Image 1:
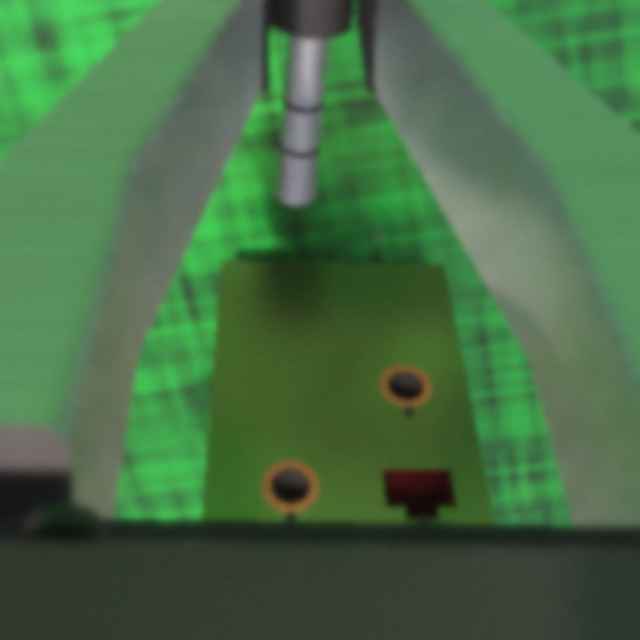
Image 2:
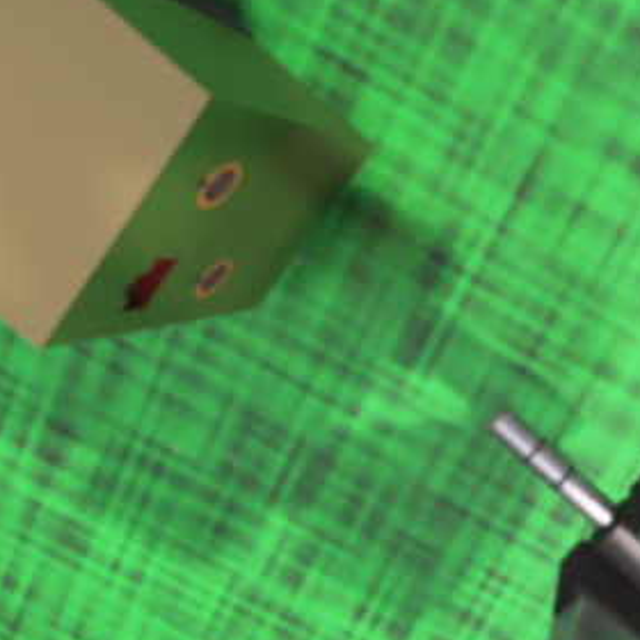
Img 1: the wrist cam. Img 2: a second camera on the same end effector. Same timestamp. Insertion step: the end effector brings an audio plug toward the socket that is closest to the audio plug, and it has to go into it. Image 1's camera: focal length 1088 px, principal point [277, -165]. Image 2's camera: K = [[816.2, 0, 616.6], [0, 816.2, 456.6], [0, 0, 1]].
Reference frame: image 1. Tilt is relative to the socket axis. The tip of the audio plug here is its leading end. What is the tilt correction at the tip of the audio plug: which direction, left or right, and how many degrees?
Right, 3.1°
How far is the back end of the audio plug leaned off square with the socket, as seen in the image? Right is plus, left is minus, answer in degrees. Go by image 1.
3.1°
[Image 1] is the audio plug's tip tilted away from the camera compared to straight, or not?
no
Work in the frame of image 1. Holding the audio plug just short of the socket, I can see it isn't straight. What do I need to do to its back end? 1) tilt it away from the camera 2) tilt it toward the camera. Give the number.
2
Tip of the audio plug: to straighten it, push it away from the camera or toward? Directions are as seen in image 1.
Away
